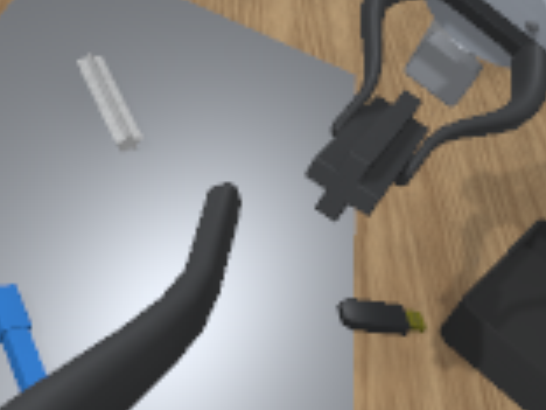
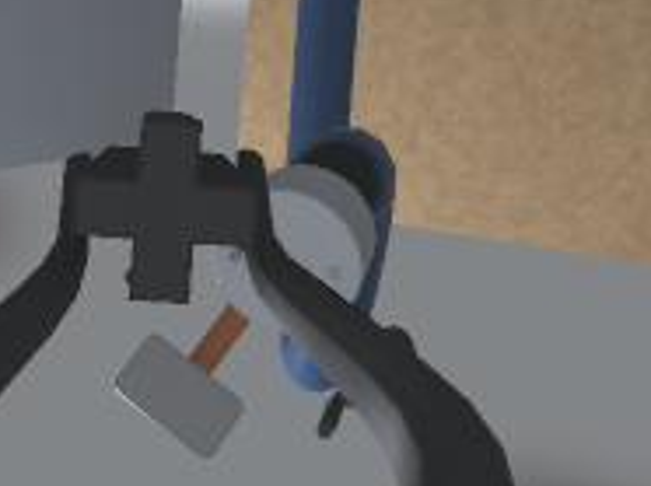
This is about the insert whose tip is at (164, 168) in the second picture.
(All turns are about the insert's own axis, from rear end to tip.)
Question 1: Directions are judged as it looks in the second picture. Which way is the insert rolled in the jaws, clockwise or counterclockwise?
clockwise

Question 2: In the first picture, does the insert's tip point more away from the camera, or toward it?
toward

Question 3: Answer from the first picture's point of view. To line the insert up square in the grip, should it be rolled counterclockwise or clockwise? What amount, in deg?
clockwise, 5.3 deg

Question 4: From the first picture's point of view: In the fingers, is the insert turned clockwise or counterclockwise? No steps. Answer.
counterclockwise
